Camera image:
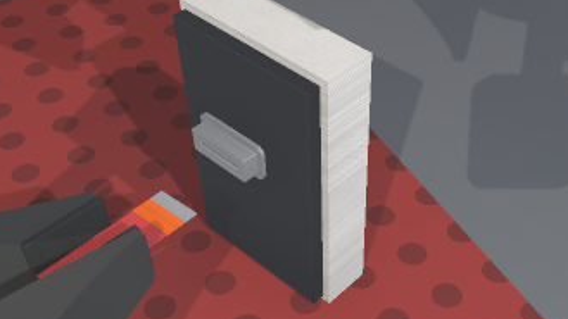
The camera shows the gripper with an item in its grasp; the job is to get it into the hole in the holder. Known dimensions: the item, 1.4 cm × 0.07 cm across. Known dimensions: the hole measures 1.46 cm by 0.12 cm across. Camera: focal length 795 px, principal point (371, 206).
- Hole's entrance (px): (218, 155)
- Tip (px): (178, 202)
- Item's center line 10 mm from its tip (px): (149, 223)
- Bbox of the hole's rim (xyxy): [200, 142, 236, 168]
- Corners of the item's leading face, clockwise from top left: (161, 190), (196, 212), (196, 214), (162, 192)
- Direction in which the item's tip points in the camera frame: [0.64, -0.54, 0.55]
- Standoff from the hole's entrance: 19.5 mm
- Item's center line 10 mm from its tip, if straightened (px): (148, 222)
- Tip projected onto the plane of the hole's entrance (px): (233, 165)
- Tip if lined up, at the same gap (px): (163, 191)
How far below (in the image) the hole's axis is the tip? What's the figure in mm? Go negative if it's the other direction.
4.7
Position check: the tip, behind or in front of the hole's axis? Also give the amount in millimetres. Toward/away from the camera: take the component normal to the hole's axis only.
In front, 4.1 mm
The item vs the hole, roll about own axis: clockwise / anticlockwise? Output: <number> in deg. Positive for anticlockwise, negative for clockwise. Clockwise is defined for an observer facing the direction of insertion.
5
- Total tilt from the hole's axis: 1 degree
